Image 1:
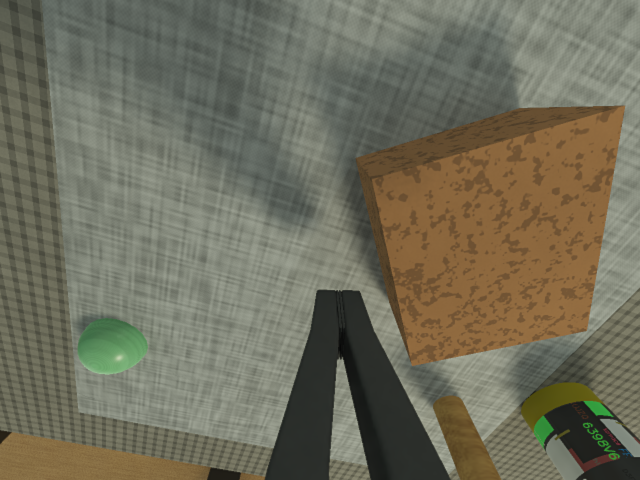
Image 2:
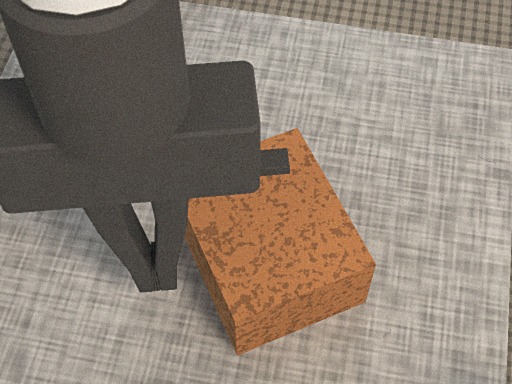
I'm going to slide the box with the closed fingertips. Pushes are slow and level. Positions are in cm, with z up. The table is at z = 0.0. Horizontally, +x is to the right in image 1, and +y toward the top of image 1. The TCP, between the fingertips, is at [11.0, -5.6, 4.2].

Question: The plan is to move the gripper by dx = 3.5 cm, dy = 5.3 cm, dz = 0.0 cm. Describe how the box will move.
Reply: It slides, and turns clockwise by about 30° (seen from above).
